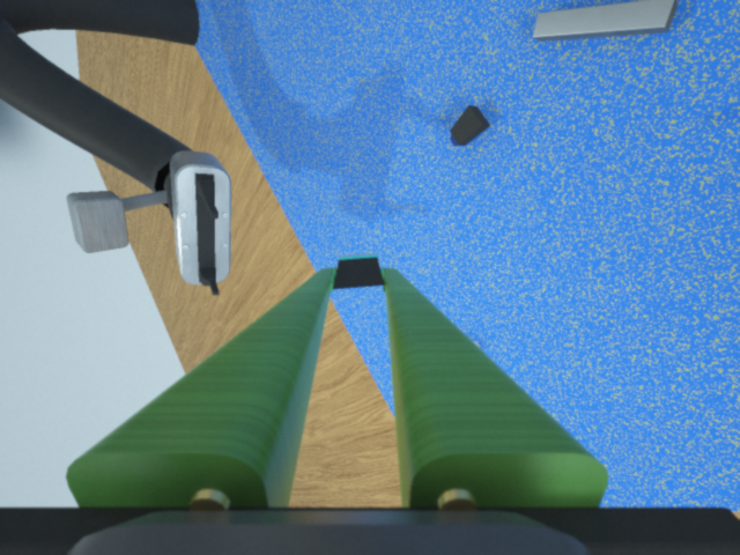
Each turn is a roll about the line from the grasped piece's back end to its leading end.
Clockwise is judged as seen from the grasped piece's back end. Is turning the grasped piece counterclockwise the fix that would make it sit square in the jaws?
no

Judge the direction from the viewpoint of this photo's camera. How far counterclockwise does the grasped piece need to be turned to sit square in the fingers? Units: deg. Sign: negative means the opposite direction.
-4

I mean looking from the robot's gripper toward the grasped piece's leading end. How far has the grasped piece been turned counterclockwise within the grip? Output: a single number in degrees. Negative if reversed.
4
